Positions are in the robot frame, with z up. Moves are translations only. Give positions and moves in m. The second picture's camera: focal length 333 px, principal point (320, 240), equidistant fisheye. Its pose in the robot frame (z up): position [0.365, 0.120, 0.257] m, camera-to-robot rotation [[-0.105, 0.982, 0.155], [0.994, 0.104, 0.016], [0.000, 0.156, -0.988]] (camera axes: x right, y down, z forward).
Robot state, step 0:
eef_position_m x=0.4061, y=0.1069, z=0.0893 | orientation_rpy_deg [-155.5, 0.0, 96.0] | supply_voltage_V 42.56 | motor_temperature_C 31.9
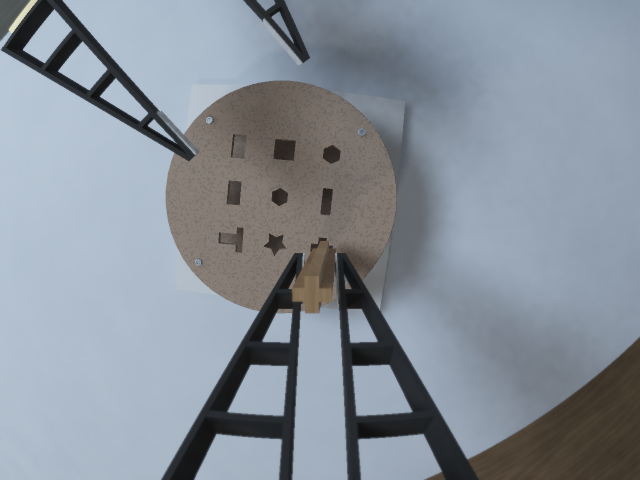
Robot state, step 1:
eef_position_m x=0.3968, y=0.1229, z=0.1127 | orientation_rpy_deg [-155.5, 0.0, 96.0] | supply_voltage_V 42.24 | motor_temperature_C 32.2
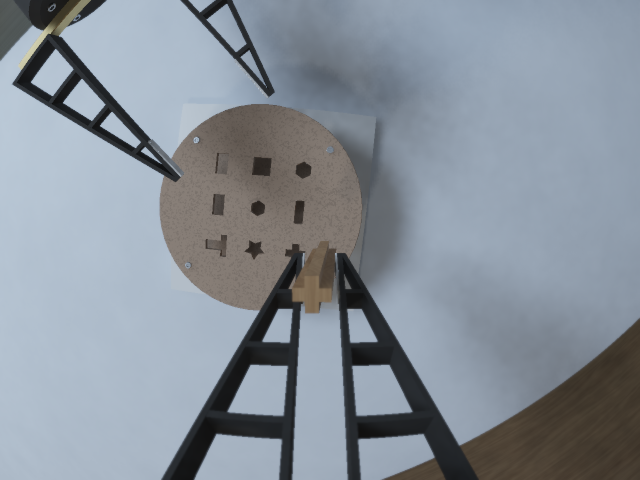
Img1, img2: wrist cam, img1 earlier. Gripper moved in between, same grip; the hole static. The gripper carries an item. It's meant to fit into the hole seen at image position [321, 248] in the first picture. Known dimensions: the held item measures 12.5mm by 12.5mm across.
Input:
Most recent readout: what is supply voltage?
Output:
42.24 V
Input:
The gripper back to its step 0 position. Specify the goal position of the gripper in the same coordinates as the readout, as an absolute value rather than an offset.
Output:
x=0.4061, y=0.1069, z=0.0893
